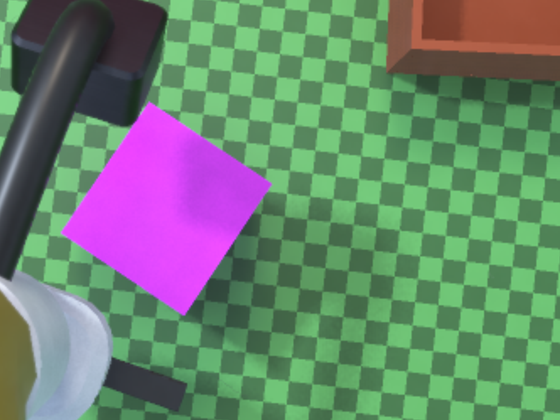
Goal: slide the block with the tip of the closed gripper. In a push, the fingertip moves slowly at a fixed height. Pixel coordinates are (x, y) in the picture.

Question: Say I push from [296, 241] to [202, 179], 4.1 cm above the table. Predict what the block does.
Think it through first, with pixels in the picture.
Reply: In the picture, it goes mostly left.
The center of mass is at [167, 214].
The push's line passes above the center of mass.
Pushing left, above the center of mass, turns it counterclockwise.
Answer: It slides, and turns counterclockwise by about 40° (seen from above).
